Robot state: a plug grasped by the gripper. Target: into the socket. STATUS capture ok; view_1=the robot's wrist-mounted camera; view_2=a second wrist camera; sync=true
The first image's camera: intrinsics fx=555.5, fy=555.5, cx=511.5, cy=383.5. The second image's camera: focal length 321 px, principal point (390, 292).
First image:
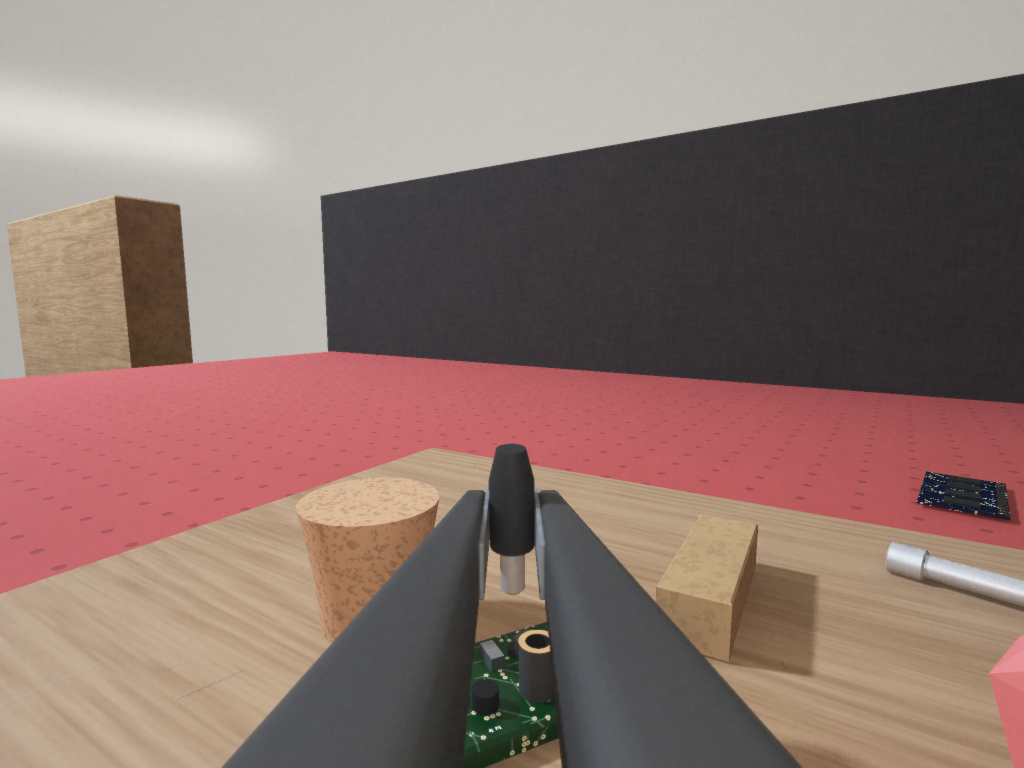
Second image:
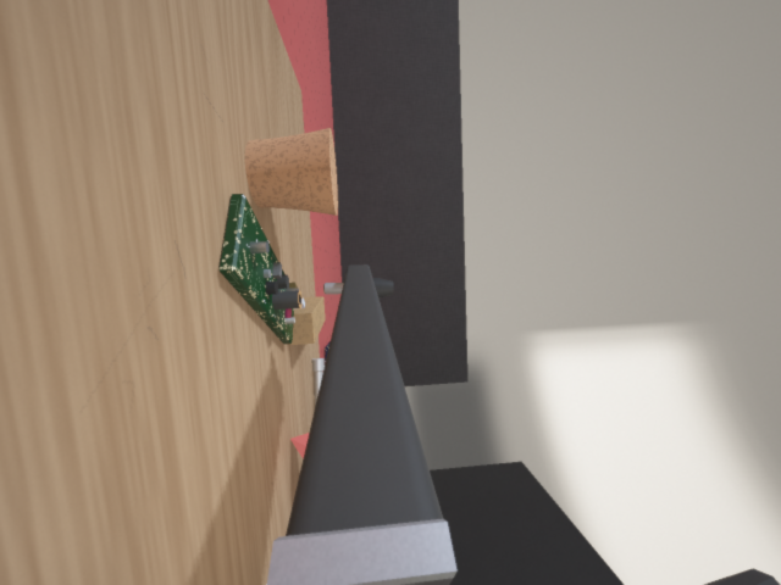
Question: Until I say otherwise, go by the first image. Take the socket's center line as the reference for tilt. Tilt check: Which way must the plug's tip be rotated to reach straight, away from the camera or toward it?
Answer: The tip must be rotated 4.6° toward the camera.
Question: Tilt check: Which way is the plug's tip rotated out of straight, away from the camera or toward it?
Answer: The tip is rotated 4.6° away from the camera.
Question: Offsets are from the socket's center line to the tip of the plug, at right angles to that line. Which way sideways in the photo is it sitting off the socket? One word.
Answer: left
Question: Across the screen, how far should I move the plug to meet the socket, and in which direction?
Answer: 6 mm to the right
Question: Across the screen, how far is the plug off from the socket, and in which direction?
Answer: 6 mm to the left
